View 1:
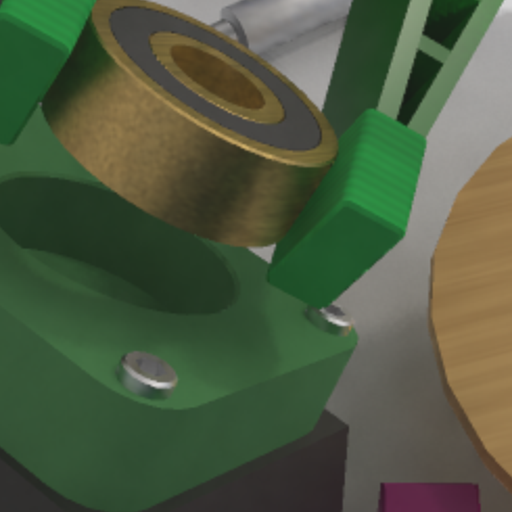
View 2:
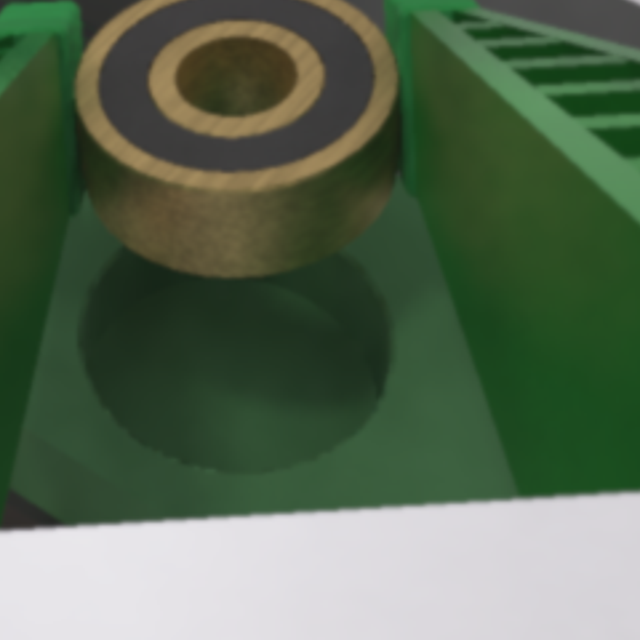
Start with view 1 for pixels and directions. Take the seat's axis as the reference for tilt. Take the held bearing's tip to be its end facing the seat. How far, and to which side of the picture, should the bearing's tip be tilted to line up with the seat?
7° to the right
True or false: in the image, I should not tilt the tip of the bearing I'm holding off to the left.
True
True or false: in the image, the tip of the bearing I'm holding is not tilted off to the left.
False
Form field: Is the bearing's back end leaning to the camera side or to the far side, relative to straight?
The back end leans 3° to the camera side.
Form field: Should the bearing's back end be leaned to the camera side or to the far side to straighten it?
The back end should be leaned 3° to the far side.
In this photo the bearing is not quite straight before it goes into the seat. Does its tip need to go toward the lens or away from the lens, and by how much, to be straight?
Toward the lens, 3°
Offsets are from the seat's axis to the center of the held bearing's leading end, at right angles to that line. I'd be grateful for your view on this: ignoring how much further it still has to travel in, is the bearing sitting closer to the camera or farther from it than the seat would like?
closer
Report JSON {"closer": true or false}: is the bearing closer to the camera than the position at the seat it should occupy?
{"closer": true}
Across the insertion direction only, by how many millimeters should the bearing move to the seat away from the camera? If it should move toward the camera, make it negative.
+10 mm
